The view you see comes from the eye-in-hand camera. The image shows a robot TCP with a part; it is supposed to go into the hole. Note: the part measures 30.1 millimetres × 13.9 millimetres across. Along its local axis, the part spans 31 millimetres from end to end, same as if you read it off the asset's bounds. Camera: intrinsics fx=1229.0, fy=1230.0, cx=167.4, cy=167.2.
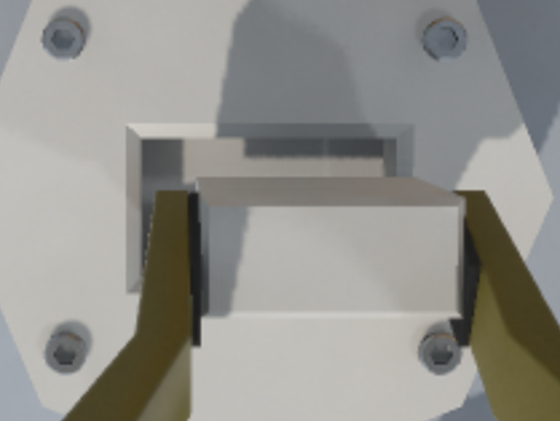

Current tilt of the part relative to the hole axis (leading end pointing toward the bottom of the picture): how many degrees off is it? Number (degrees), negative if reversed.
0.0
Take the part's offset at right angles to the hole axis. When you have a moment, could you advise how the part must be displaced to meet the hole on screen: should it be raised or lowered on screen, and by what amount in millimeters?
Raised, 2.3 mm
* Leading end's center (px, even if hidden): x=303, y=225
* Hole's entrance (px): x=269, y=209
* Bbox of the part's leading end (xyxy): [201, 182, 405, 268]
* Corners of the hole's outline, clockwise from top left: x=140, y=138, x=399, y=138, x=397, y=279, x=140, y=279
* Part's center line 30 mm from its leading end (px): x=331, y=257
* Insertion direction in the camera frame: [0.00, -0.07, 1.00]
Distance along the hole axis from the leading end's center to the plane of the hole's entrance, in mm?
Unclear from nearly end-on: about 0 to 15 mm. A look from the side would help.
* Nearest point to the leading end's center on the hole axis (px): x=269, y=209
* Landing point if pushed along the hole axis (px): x=303, y=225
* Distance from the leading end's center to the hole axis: 5.2 mm
